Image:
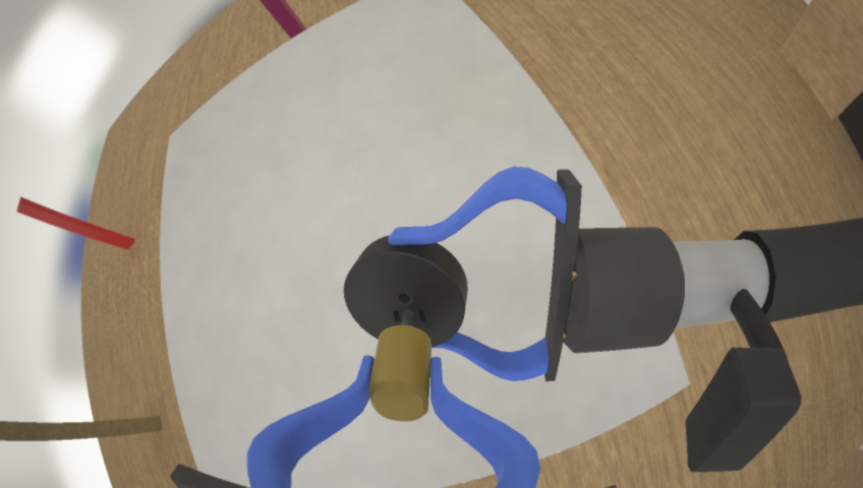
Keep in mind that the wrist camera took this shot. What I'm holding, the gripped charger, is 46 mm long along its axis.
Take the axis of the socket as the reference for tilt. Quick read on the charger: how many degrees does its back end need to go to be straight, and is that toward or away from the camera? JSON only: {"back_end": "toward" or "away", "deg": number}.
{"back_end": "toward", "deg": 2}
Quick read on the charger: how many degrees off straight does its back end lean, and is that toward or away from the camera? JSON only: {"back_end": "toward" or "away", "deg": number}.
{"back_end": "away", "deg": 2}
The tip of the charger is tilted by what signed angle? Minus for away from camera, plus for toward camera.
+2°
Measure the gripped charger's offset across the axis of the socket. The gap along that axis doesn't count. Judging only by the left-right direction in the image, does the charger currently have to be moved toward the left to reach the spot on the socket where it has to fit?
Yes
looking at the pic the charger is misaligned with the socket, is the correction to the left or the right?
to the left
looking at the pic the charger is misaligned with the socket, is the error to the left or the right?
to the right
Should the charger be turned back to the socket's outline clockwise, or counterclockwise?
counterclockwise
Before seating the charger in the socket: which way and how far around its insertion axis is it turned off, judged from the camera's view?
clockwise 9°
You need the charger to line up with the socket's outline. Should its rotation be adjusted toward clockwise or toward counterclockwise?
It should be adjusted toward counterclockwise.
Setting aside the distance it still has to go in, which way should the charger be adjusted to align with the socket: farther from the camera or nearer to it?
Nearer
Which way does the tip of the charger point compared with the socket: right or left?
Left
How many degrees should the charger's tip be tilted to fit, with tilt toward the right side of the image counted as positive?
8°
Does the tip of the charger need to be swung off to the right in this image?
Yes.
